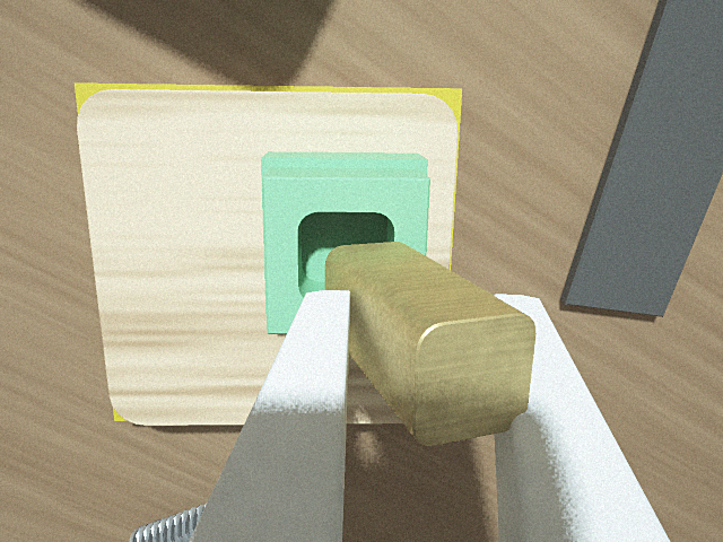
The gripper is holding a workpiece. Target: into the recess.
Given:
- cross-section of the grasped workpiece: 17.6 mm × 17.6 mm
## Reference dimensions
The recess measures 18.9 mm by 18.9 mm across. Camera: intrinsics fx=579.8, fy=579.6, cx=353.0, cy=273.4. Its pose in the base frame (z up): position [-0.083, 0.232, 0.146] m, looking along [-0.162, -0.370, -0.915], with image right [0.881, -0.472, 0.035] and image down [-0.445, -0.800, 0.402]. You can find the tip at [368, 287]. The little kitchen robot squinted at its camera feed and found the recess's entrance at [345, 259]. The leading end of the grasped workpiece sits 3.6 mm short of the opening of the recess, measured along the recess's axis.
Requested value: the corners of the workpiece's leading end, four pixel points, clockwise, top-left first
[324, 246], [411, 240], [408, 324], [324, 334]

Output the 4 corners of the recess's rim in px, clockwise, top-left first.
[297, 211], [395, 212], [392, 304], [298, 304]

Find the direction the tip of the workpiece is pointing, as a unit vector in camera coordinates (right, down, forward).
[-0.33, -0.28, 0.90]

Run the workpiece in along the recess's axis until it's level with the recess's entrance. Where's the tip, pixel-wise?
[367, 281]

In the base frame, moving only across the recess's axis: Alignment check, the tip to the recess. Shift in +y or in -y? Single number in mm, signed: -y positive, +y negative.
-6.1

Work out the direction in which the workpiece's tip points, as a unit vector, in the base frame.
[-0.31, 0.05, -0.95]

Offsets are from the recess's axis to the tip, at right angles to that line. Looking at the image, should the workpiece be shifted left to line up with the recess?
Yes

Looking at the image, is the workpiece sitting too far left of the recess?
No

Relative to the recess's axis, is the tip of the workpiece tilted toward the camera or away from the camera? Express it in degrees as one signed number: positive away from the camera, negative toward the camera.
-3

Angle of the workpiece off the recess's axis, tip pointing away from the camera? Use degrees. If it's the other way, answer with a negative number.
-3

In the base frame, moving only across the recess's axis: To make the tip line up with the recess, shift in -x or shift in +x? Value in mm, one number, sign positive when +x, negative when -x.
-1.5

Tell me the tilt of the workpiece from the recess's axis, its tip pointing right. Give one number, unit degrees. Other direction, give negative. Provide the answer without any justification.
-17

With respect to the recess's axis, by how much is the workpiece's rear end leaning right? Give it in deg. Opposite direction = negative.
17

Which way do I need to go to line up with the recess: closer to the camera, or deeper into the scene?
Closer to the camera.

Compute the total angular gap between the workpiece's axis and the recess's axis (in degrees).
17
